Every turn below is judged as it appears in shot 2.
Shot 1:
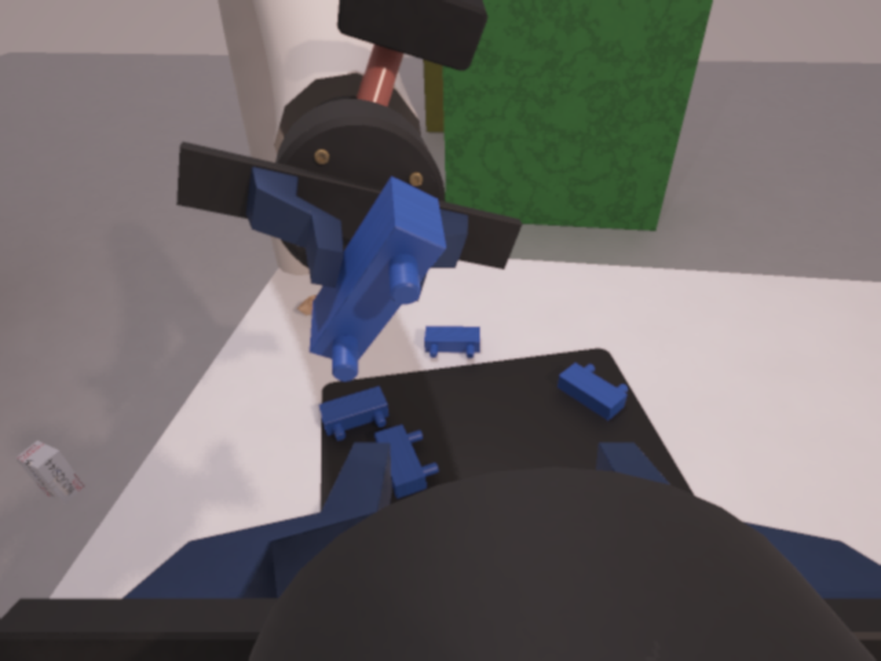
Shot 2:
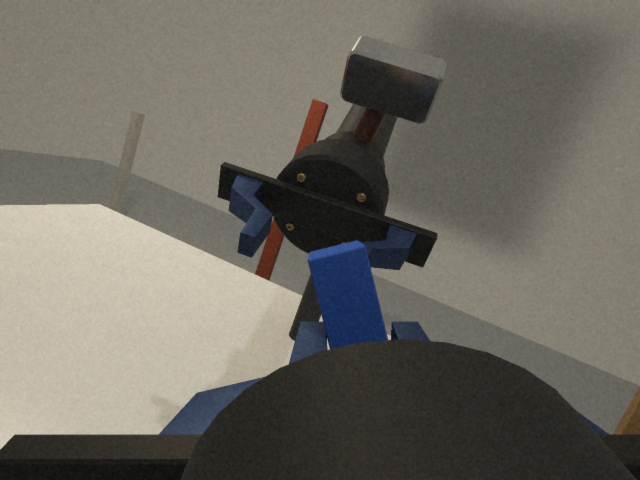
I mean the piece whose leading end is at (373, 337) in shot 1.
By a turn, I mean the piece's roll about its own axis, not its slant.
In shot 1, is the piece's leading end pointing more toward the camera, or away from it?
toward
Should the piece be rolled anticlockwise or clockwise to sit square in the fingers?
clockwise
